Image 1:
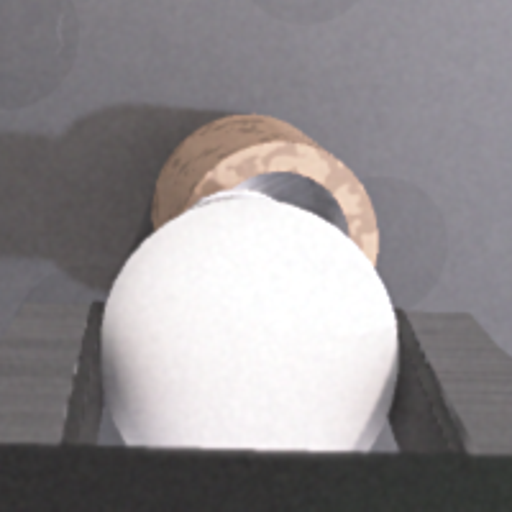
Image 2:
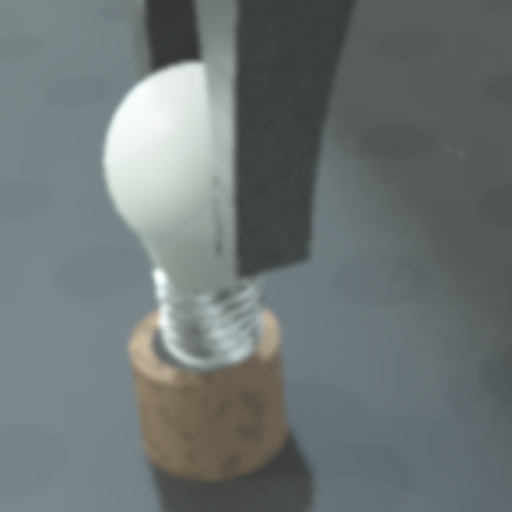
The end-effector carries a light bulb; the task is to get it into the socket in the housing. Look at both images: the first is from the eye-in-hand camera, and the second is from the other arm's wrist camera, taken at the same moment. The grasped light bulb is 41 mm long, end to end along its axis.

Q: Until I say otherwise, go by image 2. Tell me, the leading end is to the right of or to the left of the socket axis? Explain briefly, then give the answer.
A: Leading end at (213, 332), socket at (204, 338)
Gap along the axis ≈ 4.2 mm
Pushed straight in, it lands at (215, 358)
Its miss has a component of 9.3 px right
Scale that way ≈ 7.24 px/mm
Offset = 9.3 / 7.24 = 1.3 mm
Final answer: Right

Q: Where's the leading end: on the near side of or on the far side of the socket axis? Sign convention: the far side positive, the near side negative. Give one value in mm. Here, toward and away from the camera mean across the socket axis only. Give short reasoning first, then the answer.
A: Image 2: leading end at (213, 332), socket at (204, 338)
Image 1: leading end at (237, 256), socket at (278, 244)
Let g be the gap along the axis, d the offset away from image 2's camera, and s the offset to the right in image 2
s ≈ 1.3 mm
In image 2 it looks 0.6 mm out along the axis: 0.82 g + 0.58 d = 0.6
In image 1 it looks -1.8 mm out along the axis: 0.34 g + 0.79 d + 0.51 s = -1.8
Solving: g = 4.2 mm, d = -4.9 mm
Final answer: -4.9

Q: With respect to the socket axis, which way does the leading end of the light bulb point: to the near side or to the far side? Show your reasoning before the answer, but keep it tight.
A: Leading end at (213, 332)
30 mm back along its center line: (203, 155)
If it were straight, that would be at (191, 134)
The difference has a component of 18.9 px to the near side
At about 3.7 px/mm, that's 18.9 / 3.7 = 5.1 mm
Its rear end leans asin(5.1 / 30) = 10° that way, so its leading end points to the far side
Final answer: Far side

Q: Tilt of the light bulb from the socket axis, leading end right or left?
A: Left
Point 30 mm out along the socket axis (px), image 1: (360, 337)
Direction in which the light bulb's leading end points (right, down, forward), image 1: [0.00, -0.03, 1.00]
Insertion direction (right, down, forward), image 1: [-0.17, -0.04, 0.98]
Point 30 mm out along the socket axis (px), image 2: (182, 147)
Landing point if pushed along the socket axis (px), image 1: (229, 245)

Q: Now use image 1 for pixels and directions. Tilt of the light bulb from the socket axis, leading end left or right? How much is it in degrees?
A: Right, 10 degrees

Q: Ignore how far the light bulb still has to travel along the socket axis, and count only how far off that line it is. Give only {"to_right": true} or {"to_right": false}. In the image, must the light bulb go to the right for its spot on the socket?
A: {"to_right": true}

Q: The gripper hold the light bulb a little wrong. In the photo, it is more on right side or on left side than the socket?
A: Left side
